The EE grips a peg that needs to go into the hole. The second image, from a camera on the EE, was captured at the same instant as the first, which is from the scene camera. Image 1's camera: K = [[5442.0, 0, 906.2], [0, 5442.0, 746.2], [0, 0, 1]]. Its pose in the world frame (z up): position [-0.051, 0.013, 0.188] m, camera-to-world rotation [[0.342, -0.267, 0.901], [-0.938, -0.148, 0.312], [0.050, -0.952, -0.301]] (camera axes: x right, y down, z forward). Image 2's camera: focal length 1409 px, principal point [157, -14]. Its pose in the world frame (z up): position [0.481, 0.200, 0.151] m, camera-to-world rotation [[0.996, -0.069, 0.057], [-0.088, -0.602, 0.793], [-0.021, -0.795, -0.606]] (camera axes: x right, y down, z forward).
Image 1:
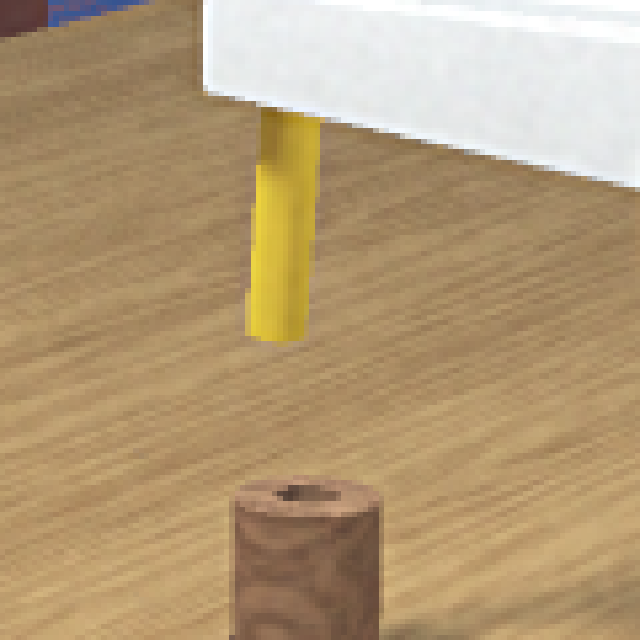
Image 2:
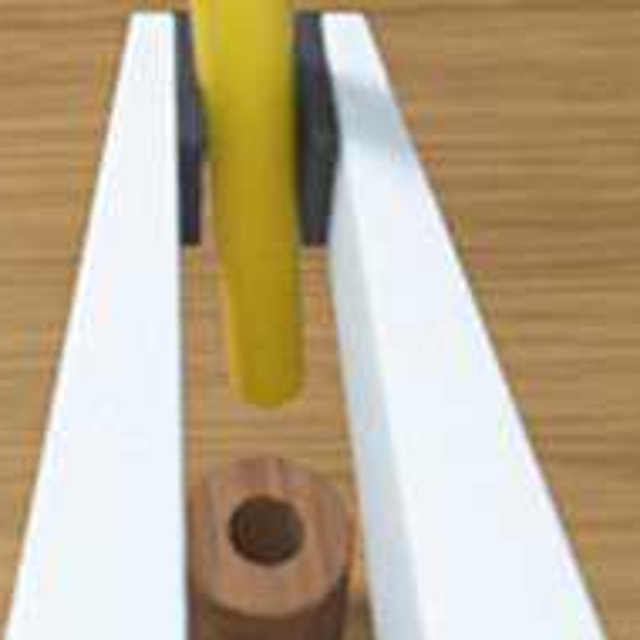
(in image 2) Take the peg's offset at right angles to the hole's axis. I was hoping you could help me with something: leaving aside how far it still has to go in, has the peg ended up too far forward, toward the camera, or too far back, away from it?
back
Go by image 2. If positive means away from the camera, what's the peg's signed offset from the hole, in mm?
+4.4 mm
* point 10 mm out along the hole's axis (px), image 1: [309, 409]
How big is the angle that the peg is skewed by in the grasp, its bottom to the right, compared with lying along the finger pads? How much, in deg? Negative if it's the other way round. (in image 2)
6
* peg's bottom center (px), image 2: [267, 375]
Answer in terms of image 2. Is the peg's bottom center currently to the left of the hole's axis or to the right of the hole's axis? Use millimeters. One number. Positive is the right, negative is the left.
-0.5
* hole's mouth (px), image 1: [307, 494]
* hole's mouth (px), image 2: [266, 530]
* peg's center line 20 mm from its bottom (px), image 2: [257, 245]
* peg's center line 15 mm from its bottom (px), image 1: [285, 207]
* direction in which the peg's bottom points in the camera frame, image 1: [-0.11, 0.91, 0.40]
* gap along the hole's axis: 18.4 mm
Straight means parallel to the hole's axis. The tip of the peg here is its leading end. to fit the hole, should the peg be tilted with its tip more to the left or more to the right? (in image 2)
left
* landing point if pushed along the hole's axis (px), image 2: [262, 490]
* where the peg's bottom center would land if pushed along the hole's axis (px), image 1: [274, 488]
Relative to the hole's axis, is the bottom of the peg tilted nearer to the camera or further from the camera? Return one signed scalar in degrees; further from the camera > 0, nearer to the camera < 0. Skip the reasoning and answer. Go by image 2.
6
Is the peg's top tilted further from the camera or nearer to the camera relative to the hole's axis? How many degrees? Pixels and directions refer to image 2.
6° nearer
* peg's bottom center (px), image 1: [276, 332]
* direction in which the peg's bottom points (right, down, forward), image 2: [0.09, 0.73, 0.68]
